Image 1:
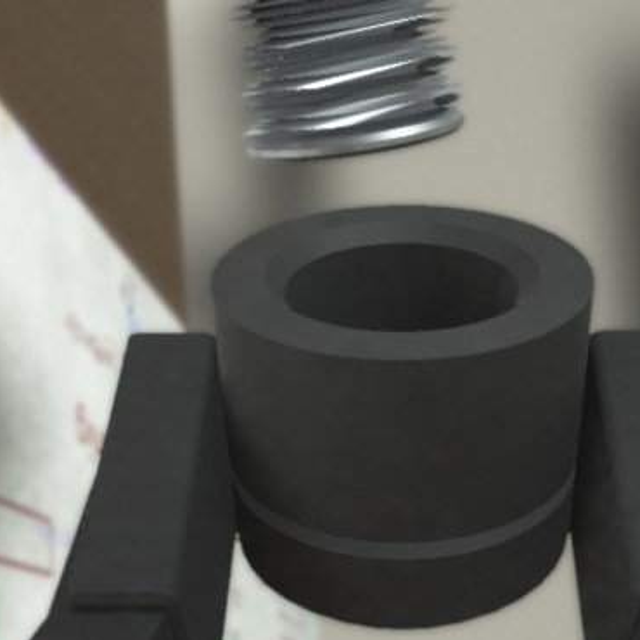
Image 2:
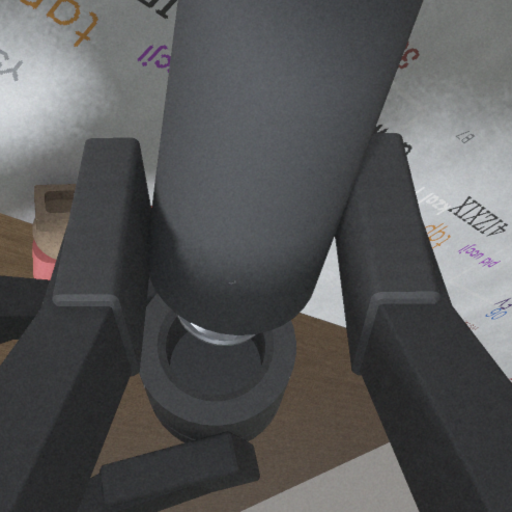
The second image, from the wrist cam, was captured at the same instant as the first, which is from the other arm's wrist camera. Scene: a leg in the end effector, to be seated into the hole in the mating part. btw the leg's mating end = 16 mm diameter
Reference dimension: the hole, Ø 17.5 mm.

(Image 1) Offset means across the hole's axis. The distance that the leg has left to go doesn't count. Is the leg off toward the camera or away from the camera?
away from the camera
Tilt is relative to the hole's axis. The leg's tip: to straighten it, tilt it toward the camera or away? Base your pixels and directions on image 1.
Away, by 9°.
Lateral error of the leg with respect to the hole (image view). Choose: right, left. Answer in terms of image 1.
Left
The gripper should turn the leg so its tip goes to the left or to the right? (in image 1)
So the tip goes to the left.
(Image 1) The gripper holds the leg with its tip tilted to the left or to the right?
The tip is tilted to the right.
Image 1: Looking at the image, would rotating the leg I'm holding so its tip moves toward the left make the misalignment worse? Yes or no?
No
